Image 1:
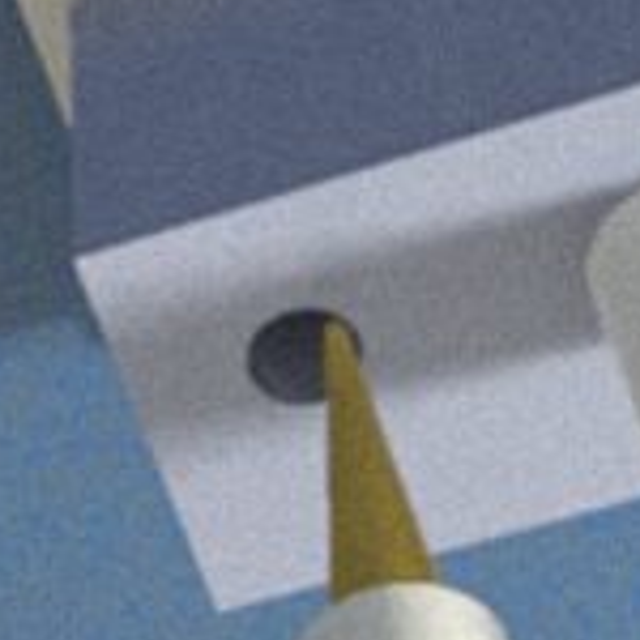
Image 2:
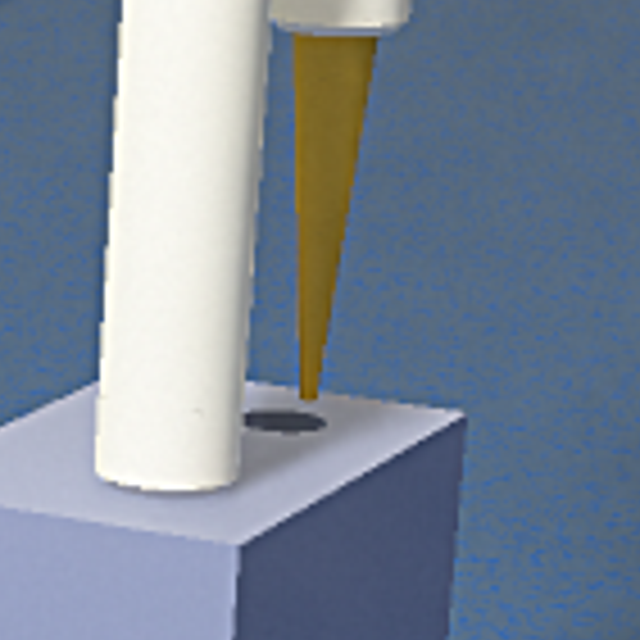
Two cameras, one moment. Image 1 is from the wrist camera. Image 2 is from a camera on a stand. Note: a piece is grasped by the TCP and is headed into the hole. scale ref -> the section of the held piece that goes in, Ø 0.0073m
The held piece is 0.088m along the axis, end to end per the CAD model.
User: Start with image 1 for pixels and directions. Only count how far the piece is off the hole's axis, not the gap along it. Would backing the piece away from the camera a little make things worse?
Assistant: No

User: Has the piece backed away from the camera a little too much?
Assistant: No

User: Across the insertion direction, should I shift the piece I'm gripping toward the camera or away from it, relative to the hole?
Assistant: I should shift it away from the camera.

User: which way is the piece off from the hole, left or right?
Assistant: right
